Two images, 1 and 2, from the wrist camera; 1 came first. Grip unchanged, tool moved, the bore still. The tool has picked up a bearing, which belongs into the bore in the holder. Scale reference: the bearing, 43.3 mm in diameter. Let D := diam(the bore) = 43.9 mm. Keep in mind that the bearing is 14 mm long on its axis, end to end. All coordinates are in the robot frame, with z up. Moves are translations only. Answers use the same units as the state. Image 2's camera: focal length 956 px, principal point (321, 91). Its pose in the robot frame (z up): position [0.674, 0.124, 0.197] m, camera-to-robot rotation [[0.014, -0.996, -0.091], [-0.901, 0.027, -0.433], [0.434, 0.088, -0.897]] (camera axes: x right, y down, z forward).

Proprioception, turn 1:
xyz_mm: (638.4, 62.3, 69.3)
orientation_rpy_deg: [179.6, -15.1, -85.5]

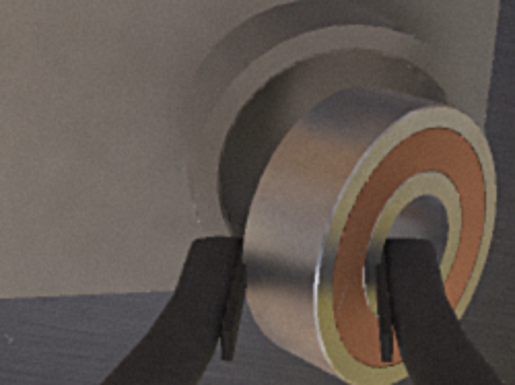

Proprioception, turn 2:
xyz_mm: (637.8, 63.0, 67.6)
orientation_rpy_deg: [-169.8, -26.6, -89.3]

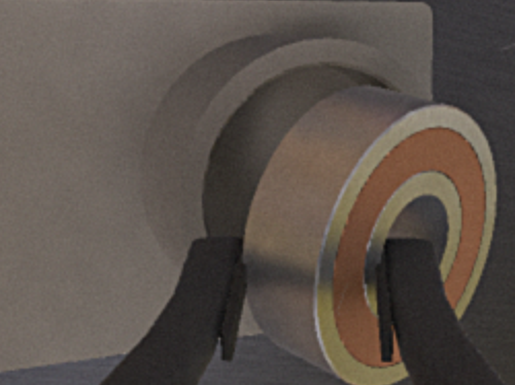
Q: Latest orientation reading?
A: [-169.8, -26.6, -89.3]
